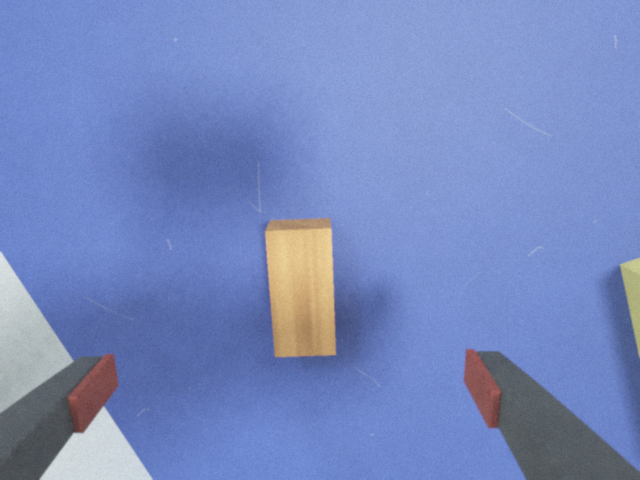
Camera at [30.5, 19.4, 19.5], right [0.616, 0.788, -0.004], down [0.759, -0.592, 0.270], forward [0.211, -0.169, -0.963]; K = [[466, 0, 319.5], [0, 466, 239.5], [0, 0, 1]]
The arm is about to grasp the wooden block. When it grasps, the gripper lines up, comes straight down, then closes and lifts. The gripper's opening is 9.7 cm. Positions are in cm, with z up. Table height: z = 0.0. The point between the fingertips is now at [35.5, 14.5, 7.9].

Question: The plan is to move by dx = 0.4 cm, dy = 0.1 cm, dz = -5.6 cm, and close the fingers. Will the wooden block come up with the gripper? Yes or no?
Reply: No

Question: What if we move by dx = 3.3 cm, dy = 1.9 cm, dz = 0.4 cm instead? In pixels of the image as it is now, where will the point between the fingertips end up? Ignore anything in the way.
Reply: [417, 422]

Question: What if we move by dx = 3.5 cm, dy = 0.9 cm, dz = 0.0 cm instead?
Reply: [388, 433]

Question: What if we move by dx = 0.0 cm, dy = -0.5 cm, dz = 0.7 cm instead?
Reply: [272, 392]
